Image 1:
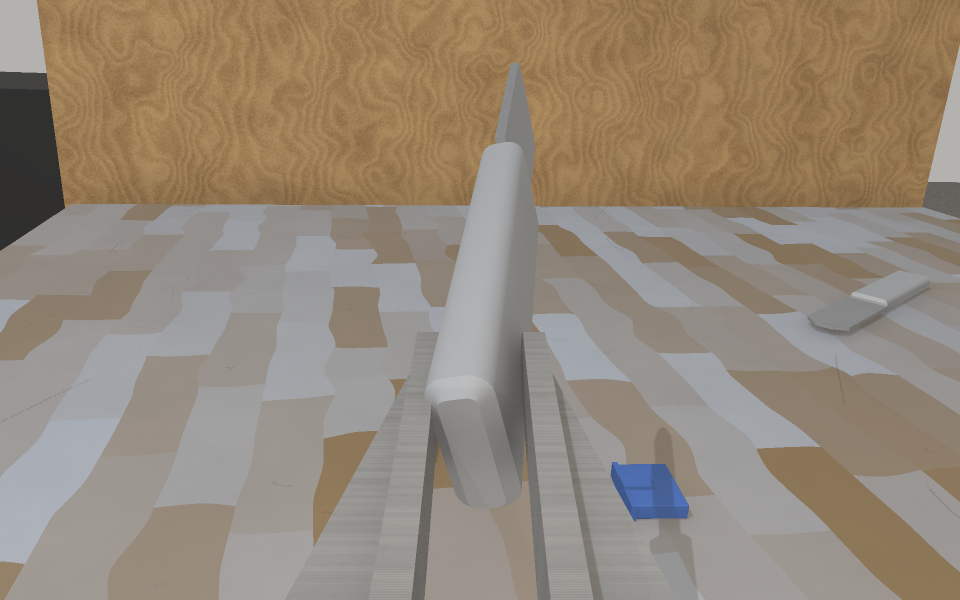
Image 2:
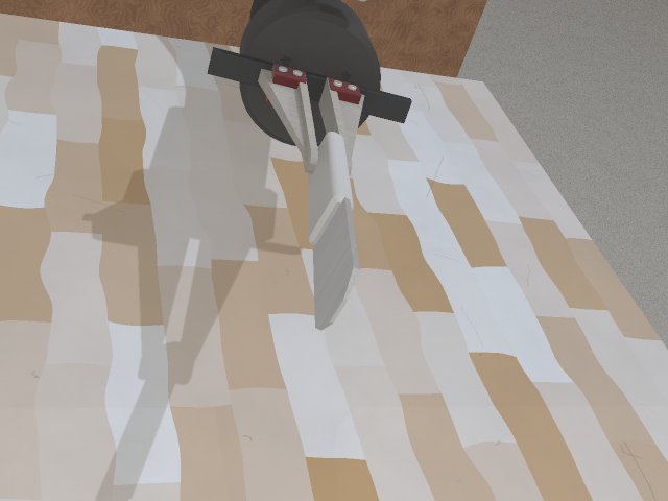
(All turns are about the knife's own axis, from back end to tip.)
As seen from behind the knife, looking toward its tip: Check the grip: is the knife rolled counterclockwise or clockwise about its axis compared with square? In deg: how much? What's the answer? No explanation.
13 degrees counterclockwise
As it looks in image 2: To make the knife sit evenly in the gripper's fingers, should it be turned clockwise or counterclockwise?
counterclockwise
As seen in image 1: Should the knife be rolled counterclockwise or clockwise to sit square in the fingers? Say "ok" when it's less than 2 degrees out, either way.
clockwise
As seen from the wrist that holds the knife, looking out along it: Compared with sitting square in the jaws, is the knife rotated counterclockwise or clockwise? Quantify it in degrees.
13 degrees counterclockwise
